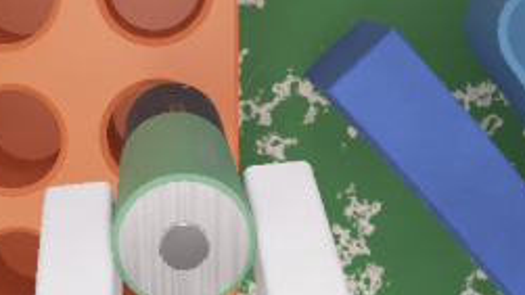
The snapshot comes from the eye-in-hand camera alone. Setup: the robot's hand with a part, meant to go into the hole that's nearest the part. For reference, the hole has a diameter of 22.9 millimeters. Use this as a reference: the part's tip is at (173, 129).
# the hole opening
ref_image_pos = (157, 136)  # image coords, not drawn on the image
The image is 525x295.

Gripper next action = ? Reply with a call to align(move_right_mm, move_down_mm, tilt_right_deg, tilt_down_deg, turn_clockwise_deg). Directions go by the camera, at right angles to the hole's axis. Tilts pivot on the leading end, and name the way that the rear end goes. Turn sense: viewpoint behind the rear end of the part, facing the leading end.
align(-3.4, 2.4, 0, -4, 0)
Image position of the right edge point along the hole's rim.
(208, 136)
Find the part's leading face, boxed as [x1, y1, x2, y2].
[125, 82, 220, 175]
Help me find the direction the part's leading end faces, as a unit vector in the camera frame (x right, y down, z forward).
[-0.02, -0.38, 0.93]
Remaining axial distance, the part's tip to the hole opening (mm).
Unclear when looking along the axis: probably 0 to 16 mm. A look from the side would settle it.
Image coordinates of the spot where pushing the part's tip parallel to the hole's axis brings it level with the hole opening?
(172, 126)
